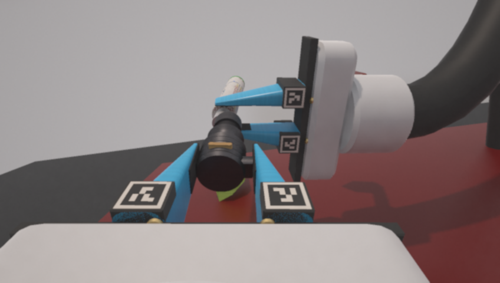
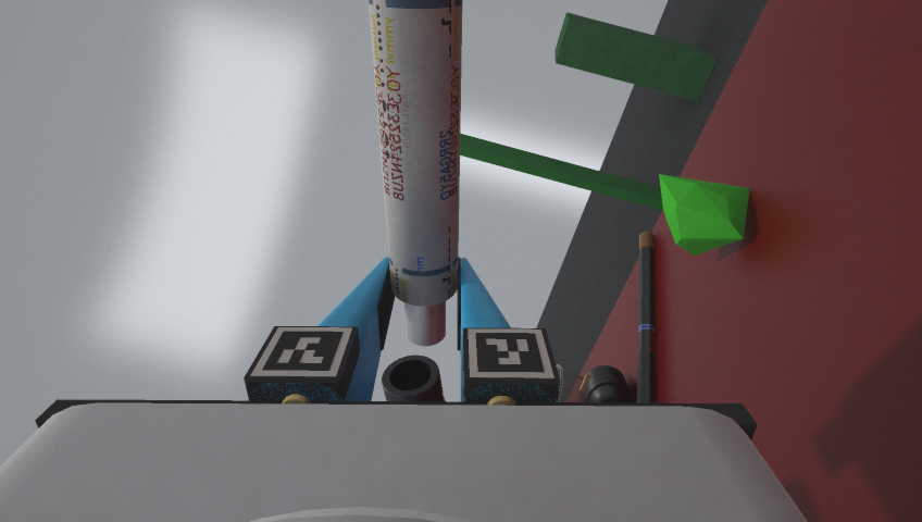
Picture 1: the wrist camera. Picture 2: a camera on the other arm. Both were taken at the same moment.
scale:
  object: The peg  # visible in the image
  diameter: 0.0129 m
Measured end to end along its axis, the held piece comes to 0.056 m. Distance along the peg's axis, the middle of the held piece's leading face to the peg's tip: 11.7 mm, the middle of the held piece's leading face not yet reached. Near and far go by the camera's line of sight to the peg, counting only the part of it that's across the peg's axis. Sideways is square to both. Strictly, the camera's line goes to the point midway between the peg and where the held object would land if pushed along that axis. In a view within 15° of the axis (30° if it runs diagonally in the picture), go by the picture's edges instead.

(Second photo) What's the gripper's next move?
Tilt the held piece's rear end 6.5 degrees to the left and 2.9 degrees away from the viewer, pivoting on its leading end. Shift the held piece 5.7 mm to the right and 7.0 mm away from the viewer. Then guide it straight on.
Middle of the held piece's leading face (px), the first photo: [228, 123]
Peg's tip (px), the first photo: [220, 123]
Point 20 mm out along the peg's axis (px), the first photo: [216, 134]
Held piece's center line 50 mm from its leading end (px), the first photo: [221, 167]
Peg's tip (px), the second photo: [426, 332]
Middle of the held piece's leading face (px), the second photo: [410, 374]
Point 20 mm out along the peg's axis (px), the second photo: [427, 375]
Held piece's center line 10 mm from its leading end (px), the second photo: [415, 396]
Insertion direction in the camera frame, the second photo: [0.02, -0.83, -0.56]
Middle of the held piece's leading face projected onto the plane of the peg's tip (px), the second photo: [408, 348]
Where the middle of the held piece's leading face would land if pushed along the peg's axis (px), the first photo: [230, 117]
